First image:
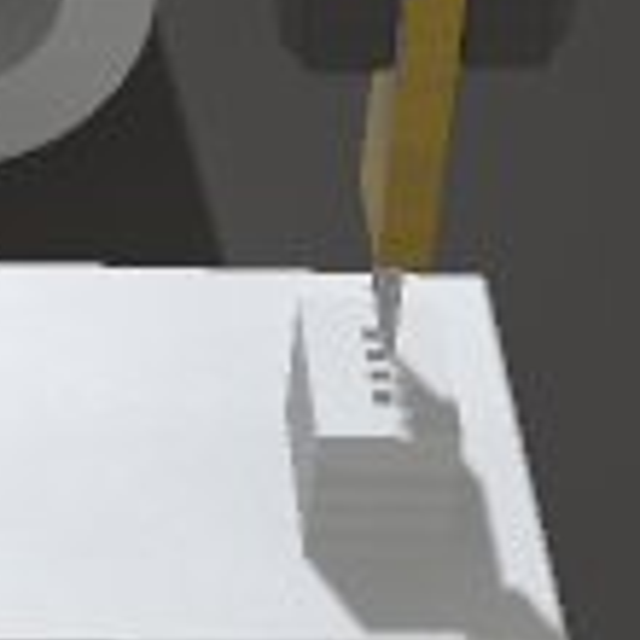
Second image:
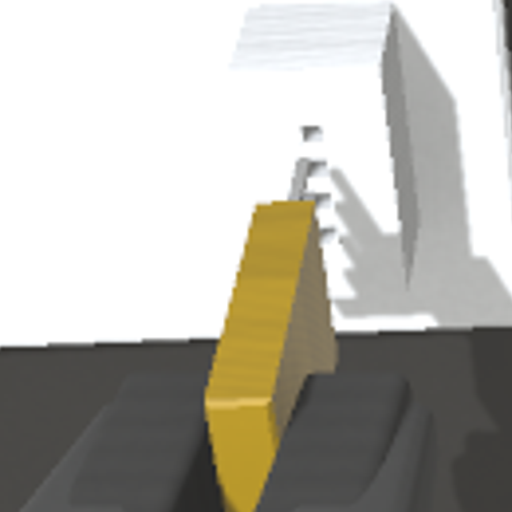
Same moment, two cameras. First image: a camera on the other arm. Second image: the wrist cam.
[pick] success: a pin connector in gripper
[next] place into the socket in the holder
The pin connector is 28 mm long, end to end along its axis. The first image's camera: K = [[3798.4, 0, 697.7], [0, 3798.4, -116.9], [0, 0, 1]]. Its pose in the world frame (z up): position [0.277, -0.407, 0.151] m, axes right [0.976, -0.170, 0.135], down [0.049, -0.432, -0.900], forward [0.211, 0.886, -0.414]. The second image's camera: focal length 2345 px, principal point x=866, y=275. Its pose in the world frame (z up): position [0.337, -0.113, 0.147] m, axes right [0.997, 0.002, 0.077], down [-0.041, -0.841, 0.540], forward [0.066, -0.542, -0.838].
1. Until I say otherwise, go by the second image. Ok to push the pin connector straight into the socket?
Yes. It's lined up and straight, so slide it straight in.

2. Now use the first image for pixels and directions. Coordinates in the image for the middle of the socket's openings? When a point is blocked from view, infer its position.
x=378, y=365

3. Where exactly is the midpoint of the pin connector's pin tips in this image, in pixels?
x=381, y=322

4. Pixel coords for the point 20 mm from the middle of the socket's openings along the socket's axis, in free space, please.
x=409, y=105

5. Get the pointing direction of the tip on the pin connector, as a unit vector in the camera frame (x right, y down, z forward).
[-0.14, 0.90, 0.41]

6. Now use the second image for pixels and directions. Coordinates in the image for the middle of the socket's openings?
x=320, y=187

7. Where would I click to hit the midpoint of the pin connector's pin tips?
x=311, y=213

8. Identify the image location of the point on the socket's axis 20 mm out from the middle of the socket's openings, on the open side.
x=279, y=362

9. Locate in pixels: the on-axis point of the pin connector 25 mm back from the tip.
x=260, y=448

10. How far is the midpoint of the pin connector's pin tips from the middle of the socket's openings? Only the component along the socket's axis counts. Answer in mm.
3.4 mm

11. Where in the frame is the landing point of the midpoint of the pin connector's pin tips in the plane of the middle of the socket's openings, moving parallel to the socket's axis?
x=318, y=186

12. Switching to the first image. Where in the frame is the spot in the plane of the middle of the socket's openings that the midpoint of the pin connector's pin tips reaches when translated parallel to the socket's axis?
x=376, y=365
